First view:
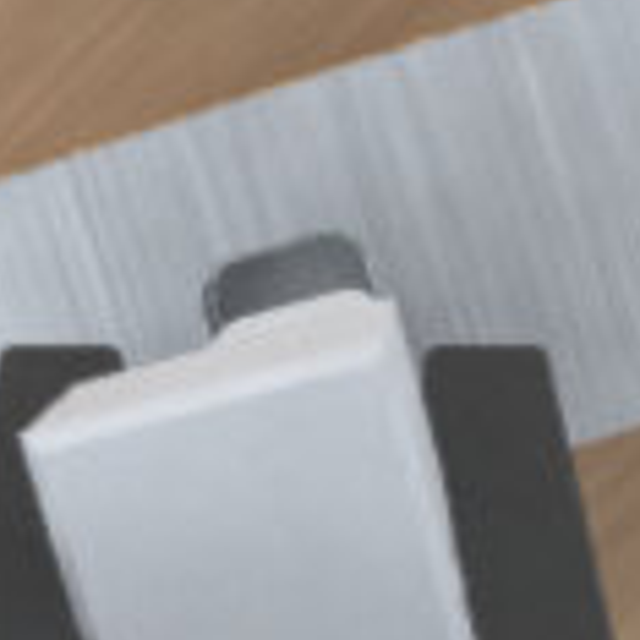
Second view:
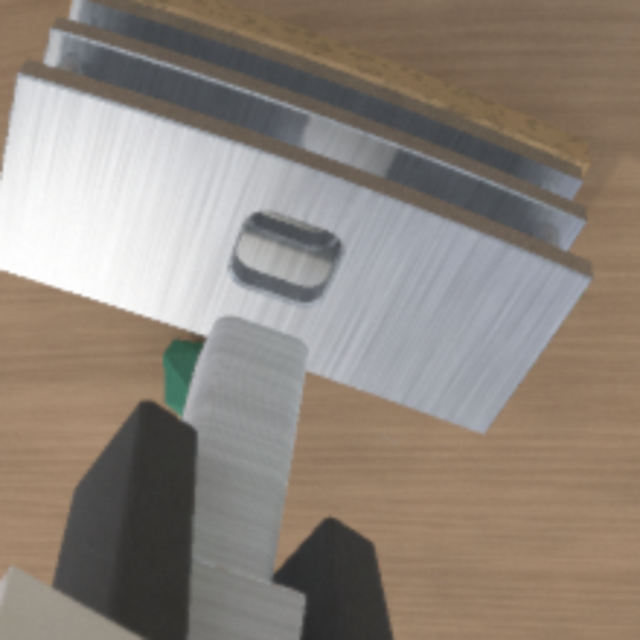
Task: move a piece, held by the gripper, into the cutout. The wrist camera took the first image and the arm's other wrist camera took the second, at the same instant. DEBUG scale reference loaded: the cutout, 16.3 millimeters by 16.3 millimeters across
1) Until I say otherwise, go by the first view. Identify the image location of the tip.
(314, 388)

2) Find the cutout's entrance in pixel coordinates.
(297, 331)

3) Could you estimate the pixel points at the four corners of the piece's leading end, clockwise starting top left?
(207, 328), (374, 281), (421, 448), (255, 492)

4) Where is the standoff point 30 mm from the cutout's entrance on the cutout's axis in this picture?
(285, 370)

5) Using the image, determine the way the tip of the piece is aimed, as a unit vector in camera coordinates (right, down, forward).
[0.07, -0.17, 0.98]

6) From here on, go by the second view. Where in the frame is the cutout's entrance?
(285, 260)

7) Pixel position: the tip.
(250, 360)

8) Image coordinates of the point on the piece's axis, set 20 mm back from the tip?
(229, 462)

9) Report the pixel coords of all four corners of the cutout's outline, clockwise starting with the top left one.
(252, 207), (348, 241), (315, 310), (225, 279)

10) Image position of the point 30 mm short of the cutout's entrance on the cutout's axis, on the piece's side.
(254, 385)

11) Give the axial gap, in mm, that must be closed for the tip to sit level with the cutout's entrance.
27.6 mm

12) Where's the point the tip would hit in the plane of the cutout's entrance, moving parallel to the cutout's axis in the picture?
(280, 247)

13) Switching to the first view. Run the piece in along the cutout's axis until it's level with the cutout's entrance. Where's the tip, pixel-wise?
(321, 349)

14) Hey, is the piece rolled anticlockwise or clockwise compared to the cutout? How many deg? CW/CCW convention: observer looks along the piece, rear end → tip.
2 degrees clockwise

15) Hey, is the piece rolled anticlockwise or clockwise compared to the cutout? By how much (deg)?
2 degrees clockwise

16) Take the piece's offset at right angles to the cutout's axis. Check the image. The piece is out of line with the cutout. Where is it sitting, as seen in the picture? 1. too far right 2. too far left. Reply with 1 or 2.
1

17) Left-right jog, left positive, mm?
2.3 mm

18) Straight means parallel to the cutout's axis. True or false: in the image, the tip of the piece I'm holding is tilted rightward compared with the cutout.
True

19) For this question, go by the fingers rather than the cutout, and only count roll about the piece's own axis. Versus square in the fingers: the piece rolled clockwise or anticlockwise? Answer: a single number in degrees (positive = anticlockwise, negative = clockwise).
16

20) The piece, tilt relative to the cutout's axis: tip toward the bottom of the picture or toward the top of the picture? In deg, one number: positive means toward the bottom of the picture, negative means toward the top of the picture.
-1

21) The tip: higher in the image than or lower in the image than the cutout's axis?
Lower
